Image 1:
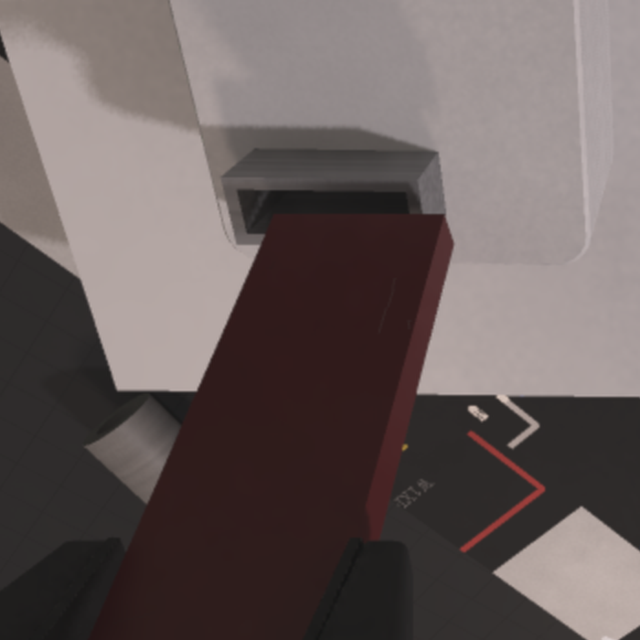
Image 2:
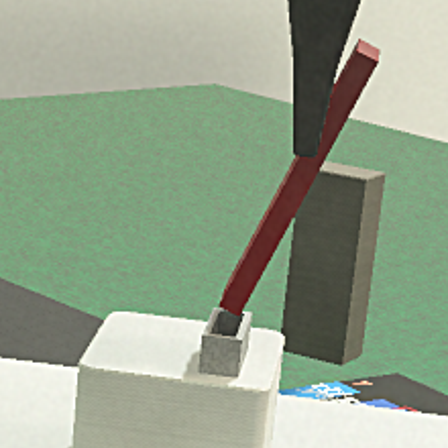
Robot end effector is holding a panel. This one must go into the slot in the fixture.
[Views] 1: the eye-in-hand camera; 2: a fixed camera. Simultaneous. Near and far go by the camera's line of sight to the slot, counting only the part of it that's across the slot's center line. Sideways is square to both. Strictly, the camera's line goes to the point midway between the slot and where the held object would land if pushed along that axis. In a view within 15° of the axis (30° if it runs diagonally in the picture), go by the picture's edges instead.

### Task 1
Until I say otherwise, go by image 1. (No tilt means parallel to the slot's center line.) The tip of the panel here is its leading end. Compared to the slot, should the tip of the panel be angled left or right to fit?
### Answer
Right.
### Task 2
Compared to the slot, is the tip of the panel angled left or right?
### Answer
Left.
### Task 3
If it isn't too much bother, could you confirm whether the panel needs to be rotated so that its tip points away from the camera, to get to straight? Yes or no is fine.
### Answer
Yes
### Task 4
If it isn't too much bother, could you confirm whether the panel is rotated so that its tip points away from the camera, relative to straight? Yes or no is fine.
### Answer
No
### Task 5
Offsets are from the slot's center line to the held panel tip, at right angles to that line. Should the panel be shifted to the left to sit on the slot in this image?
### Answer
Yes
